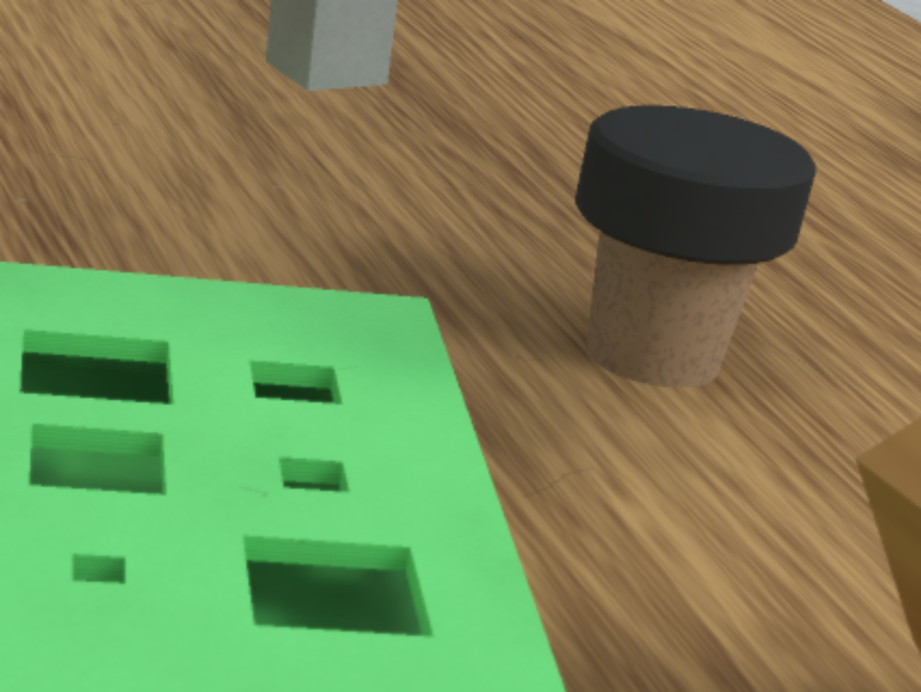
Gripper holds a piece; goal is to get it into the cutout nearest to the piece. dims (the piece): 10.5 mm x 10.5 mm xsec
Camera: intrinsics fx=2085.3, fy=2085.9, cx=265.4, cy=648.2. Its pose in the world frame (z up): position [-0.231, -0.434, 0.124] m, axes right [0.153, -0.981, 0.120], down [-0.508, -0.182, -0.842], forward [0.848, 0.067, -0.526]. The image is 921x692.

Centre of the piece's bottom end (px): [326, 72]
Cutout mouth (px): [295, 382]
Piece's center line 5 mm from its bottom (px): [330, 30]
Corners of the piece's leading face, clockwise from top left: [265, 61], [343, 55], [387, 84], [307, 91]
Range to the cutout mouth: 26.3 cm
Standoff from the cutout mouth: 38 mm
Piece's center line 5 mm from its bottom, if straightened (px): [331, 30]
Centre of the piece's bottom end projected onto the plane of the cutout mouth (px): [285, 371]

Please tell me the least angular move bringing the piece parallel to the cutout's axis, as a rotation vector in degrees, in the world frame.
[2, 2, 0]

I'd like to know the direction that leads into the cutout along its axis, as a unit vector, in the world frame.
[0.00, 0.00, -1.00]

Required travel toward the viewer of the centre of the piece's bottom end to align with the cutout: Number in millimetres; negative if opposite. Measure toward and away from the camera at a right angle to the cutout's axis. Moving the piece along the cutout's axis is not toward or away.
3

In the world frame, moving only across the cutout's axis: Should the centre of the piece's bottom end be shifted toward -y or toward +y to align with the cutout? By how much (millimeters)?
-y, 2 mm

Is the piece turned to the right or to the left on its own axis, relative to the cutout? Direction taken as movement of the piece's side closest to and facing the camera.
Right

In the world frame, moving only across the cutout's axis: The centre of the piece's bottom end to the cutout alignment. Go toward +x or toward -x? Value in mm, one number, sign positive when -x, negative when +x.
2

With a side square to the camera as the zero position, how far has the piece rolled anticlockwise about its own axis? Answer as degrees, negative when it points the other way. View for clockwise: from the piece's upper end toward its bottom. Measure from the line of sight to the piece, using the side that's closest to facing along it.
31

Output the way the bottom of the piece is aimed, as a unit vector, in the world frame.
[0.03, -0.03, -1.00]
